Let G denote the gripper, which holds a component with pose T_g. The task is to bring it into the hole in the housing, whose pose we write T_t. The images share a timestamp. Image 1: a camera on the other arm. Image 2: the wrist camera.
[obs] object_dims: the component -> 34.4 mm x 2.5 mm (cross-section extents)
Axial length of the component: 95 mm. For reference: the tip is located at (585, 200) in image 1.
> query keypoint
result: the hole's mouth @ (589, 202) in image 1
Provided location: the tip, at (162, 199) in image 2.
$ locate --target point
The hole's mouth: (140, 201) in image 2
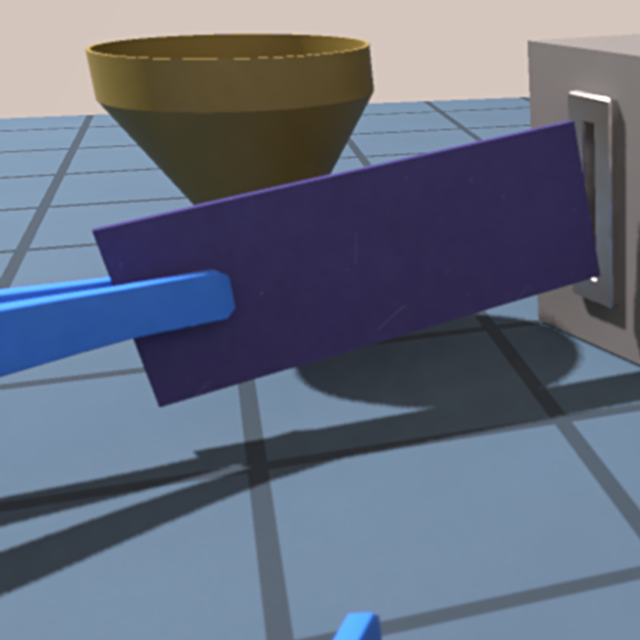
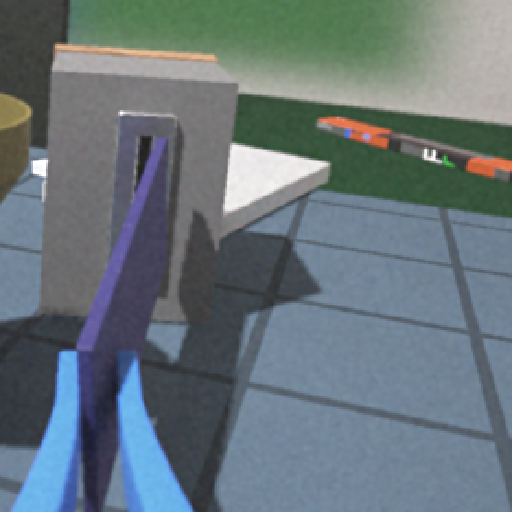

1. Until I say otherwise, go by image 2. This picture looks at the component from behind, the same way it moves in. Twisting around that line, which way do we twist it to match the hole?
Clockwise.
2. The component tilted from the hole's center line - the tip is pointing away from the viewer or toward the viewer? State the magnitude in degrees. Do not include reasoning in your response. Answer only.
toward, 3.8 degrees
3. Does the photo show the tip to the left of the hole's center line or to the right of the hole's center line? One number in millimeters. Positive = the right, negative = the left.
5.6
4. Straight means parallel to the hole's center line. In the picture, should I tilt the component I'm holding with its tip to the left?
Yes
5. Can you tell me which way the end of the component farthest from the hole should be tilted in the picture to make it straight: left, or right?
Right
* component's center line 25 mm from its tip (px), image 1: (480, 227)
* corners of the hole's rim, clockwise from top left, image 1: (583, 121), (593, 123), (595, 279), (586, 275)
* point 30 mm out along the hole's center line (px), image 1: (476, 223)
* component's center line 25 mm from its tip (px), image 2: (149, 242)
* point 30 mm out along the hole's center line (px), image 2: (148, 239)
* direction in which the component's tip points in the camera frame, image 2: [0.19, -0.40, 0.90]
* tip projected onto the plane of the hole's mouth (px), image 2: (160, 194)
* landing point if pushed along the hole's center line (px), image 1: (603, 196)
